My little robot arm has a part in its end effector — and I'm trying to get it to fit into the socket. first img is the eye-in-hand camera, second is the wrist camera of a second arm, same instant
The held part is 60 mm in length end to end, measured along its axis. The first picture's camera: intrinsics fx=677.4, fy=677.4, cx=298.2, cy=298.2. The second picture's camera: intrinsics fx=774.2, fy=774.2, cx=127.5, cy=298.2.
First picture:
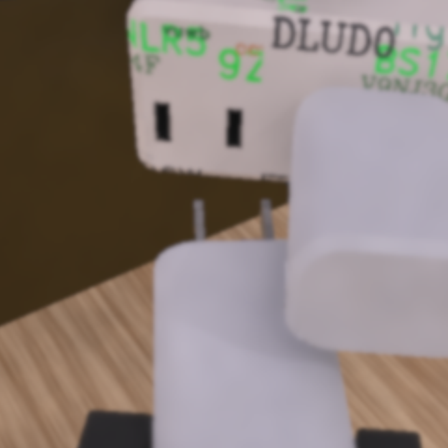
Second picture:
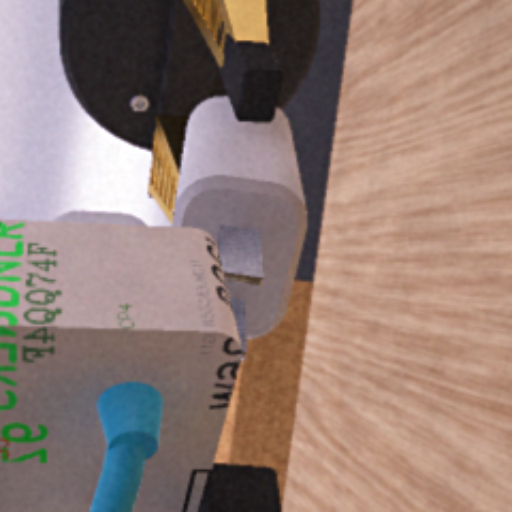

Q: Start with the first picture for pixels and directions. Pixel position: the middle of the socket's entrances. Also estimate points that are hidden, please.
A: [198, 125]
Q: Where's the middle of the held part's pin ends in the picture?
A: [231, 210]
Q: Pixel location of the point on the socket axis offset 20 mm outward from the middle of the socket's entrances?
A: [182, 186]
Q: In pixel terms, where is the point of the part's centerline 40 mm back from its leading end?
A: [248, 392]
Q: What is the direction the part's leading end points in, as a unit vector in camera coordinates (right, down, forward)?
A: [-0.12, -0.80, 0.59]
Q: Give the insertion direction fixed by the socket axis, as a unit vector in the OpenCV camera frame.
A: [0.01, -0.67, 0.74]
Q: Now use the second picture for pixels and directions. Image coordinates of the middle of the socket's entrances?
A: [120, 287]
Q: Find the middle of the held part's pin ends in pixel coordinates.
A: [231, 318]
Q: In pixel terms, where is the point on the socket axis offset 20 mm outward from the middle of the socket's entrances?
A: [114, 203]
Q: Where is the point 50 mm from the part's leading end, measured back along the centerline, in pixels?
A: [232, 183]
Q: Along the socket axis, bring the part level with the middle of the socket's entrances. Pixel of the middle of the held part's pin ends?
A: [233, 327]
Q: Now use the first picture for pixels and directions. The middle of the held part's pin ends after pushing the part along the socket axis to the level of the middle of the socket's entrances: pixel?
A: [232, 205]
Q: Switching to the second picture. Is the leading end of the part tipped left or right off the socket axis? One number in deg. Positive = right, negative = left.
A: -8
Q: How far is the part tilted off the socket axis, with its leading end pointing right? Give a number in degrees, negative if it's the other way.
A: -8
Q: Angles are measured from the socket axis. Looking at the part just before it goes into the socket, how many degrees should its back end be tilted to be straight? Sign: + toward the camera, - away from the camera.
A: +11°
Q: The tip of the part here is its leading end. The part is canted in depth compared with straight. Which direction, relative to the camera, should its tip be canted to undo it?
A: Away from the camera
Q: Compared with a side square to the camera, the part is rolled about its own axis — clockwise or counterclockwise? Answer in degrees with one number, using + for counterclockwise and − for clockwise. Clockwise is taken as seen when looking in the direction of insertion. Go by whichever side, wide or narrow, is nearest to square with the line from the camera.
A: 10
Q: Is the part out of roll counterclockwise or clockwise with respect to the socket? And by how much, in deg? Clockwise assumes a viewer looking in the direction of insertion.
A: 0 deg
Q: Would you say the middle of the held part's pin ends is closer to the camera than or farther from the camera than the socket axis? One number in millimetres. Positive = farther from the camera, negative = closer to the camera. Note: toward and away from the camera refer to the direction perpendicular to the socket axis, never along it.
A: 10.4
